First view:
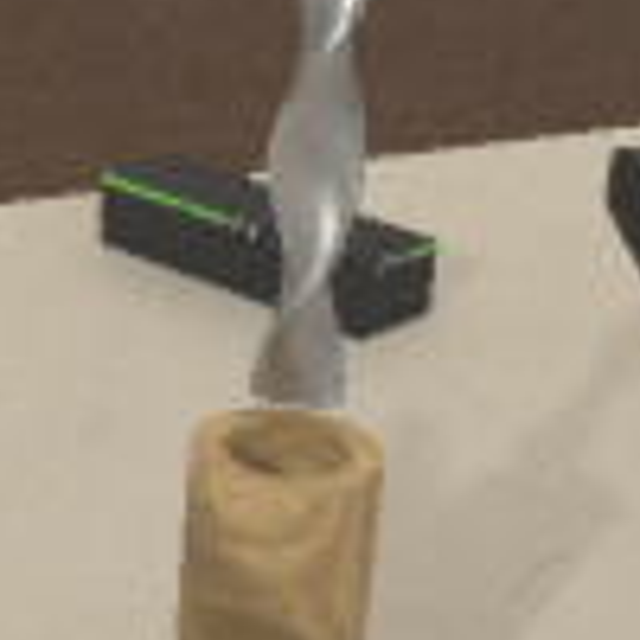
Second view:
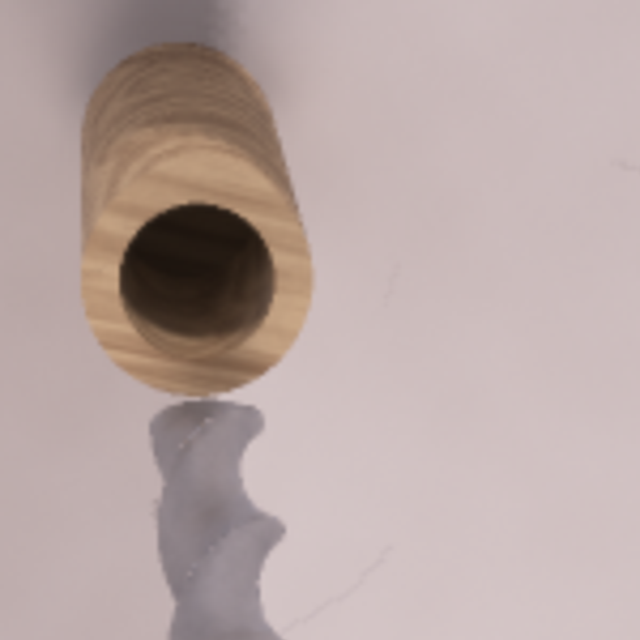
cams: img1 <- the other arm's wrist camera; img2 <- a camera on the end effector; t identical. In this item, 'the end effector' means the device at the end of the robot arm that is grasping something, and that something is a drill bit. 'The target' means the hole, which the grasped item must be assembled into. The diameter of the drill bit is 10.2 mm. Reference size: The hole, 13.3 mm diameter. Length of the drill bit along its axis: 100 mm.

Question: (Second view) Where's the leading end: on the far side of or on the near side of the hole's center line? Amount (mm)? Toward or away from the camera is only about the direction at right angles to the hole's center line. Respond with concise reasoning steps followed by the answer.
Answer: The second view: leading end at [207, 424], hole at [197, 282]
The first view: leading end at [295, 397], hole at [286, 448]
Let g be the gap along the axis, d the offset away from the second view's camera, and s the offset to the right in the second view
s ≈ -0.7 mm
In the second view it looks 11.9 mm out along the axis: 0.28 g + 0.96 d + 0.01 s = 11.9
In the first view it looks 5.4 mm out along the axis: 0.9 g + 0.43 d - 0.01 s = 5.4
Solving: g = 0.1 mm, d = 12.4 mm
Final answer: far side, 12.4 mm
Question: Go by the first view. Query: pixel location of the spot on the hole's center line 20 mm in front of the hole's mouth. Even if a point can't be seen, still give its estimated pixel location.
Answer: [303, 264]
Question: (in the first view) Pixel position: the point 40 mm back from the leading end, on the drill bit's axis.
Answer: [327, 34]
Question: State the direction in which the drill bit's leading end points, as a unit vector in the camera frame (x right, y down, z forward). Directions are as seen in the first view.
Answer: [-0.04, 0.93, 0.35]
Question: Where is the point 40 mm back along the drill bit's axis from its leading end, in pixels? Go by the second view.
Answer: [230, 606]
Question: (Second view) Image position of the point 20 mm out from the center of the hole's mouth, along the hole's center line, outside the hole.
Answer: [207, 356]
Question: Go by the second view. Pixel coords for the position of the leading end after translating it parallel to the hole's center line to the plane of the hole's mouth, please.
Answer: [207, 424]
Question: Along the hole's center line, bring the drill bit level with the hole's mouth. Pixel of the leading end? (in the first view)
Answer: [295, 399]
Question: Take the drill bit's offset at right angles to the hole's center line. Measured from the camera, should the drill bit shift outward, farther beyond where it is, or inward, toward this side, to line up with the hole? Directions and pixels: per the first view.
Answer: Inward
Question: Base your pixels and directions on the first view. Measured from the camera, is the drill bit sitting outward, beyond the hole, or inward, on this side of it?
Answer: Outward
